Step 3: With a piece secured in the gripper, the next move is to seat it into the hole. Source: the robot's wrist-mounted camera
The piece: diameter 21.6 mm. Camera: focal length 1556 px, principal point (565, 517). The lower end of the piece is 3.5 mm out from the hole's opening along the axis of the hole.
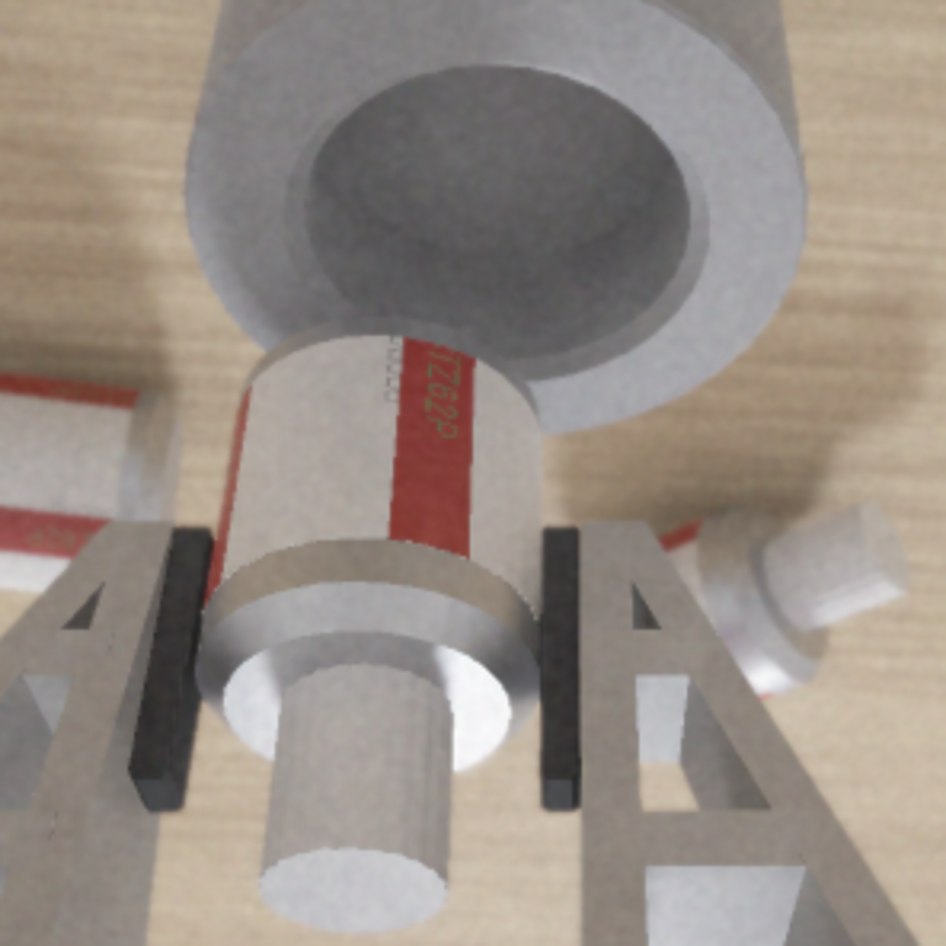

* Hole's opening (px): (497, 239)
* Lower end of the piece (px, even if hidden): (391, 406)
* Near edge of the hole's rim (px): (513, 78)
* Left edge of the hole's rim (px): (302, 223)
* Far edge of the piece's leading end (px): (389, 484)
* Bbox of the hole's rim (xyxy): [303, 78, 691, 371]
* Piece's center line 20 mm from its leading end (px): (374, 632)
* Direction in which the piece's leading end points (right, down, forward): [-0.01, -0.77, 0.63]
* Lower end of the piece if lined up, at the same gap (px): (496, 275)
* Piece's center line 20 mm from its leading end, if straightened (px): (370, 637)
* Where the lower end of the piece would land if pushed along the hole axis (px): (395, 370)
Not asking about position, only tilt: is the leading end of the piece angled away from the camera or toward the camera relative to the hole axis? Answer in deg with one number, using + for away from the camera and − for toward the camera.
2
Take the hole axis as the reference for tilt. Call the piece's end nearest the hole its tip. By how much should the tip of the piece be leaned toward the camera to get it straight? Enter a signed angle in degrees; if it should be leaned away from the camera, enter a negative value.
2°
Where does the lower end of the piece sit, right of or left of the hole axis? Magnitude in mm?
7 mm left
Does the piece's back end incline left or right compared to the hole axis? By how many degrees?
1° right
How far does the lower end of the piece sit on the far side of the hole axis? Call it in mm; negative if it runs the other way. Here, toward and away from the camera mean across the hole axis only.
14
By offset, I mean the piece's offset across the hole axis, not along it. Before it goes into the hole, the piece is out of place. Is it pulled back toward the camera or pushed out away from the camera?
Pushed out
